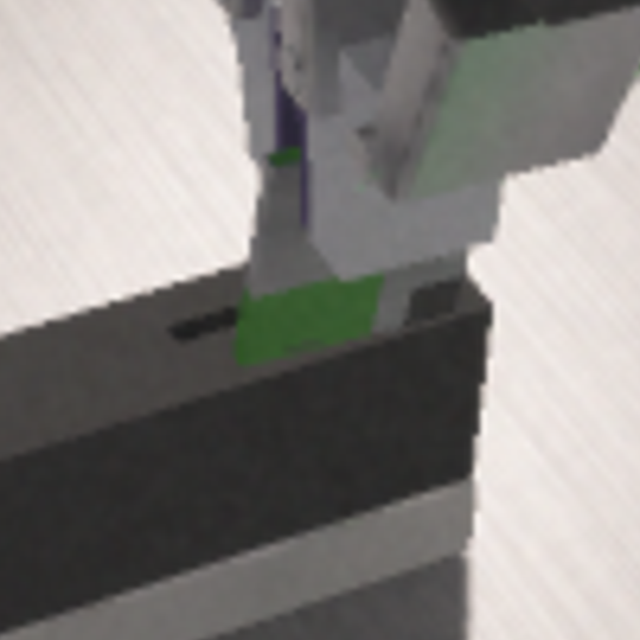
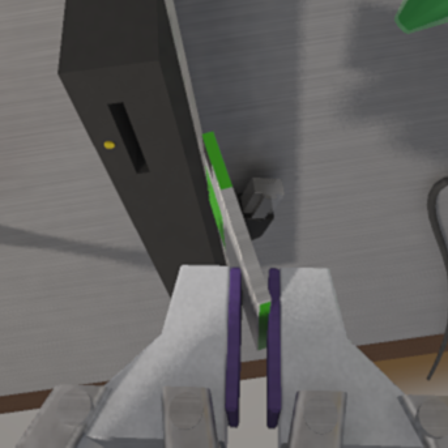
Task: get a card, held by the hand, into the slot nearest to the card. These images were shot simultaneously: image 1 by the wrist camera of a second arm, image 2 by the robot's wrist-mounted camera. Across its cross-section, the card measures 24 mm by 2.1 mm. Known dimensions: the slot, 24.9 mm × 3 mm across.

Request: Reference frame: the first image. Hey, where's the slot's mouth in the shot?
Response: [274, 304]
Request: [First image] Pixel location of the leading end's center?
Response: [344, 333]
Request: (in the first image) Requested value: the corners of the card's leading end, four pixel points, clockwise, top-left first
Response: [232, 353], [445, 299], [453, 314], [240, 369]
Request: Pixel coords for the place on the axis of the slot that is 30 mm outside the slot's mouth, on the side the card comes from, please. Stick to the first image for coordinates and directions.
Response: [282, 90]
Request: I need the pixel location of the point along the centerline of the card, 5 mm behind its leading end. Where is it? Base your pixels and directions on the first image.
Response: [350, 305]
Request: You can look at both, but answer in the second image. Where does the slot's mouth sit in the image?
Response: [130, 141]
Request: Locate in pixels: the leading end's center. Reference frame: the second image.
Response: [211, 168]
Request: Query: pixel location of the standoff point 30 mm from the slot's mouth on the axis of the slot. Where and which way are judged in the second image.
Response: [130, 282]
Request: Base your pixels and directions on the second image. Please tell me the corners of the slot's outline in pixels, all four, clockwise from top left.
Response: [107, 104], [123, 101], [150, 172], [136, 174]
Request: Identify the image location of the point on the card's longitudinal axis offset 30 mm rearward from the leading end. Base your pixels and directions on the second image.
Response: [259, 316]
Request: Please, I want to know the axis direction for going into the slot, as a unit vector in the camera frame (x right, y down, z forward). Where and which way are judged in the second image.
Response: [-0.11, -0.80, 0.58]
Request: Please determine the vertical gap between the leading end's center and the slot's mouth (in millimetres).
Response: 9.3 mm
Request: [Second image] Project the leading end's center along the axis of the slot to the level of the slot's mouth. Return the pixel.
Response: [207, 130]
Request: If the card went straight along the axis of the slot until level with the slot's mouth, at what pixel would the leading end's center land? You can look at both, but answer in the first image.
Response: [339, 396]
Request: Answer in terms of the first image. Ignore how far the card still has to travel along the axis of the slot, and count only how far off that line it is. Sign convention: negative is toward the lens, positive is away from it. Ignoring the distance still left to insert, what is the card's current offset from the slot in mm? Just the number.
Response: -13.9
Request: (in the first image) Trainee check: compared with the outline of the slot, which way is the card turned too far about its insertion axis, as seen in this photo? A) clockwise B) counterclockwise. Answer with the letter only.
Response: A
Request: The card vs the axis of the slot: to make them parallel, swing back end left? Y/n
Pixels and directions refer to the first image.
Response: yes
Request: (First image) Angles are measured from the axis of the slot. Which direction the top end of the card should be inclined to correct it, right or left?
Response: It should be inclined to the left.
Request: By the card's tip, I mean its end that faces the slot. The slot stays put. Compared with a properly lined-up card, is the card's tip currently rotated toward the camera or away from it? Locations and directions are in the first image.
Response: The tip is rotated 9.5° away from the camera.
